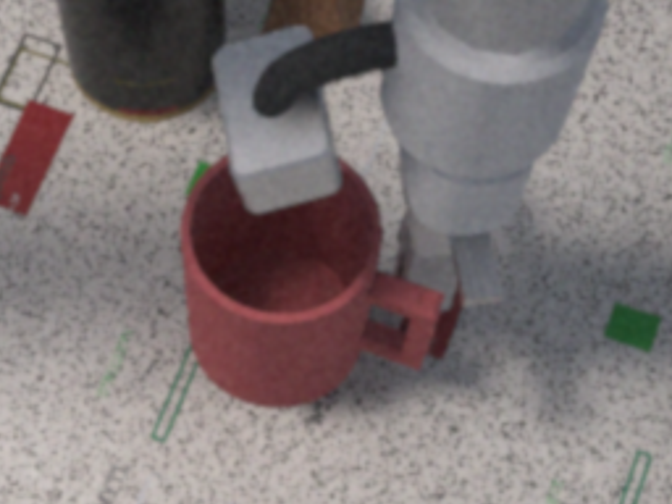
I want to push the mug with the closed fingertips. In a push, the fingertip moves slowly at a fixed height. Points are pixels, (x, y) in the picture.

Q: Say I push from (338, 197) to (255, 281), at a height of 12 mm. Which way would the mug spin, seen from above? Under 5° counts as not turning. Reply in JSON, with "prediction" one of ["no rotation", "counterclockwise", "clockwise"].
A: {"prediction": "counterclockwise"}
